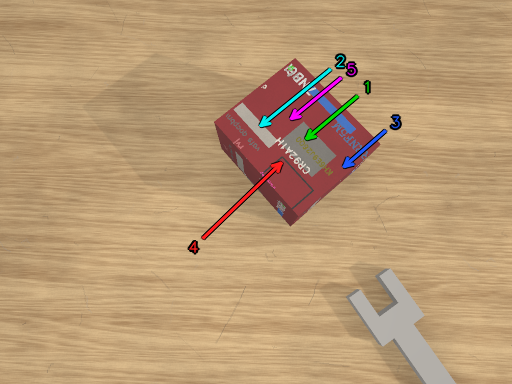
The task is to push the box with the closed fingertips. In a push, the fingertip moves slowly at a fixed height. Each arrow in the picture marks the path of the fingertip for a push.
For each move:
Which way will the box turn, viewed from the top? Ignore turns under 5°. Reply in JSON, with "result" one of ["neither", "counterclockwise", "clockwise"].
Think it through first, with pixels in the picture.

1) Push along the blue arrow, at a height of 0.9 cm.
Center of mass: (292, 146)
Path: (384, 131) to (344, 166)
Looking along the push, its line passes 3.0 cm left of the center of mass.
Pushing on the left turns it clockwise.
Answer: {"result": "clockwise"}
